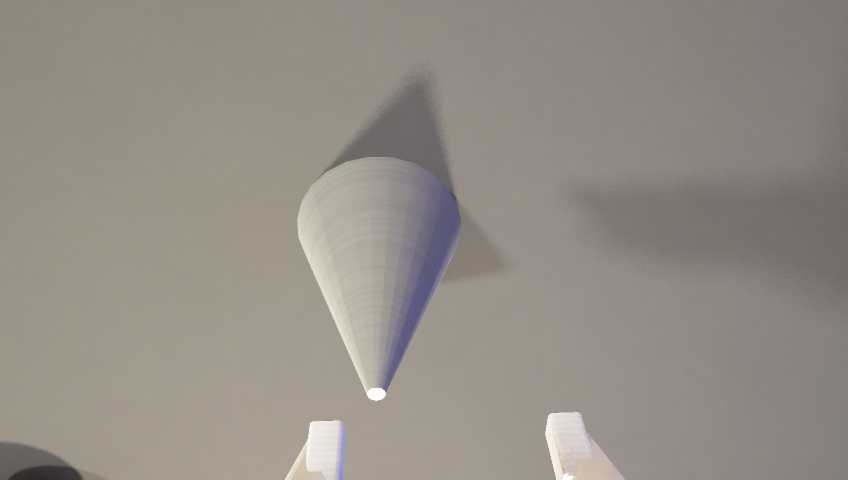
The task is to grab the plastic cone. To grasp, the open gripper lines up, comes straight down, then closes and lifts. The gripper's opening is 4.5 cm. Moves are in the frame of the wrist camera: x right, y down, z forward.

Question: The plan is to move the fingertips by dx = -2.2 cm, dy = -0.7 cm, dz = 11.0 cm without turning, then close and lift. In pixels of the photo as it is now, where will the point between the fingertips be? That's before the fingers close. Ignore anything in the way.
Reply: (381, 327)

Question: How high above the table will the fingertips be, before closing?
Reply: 6.3 cm

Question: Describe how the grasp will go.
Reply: It's held firmly, and lifts cleanly.
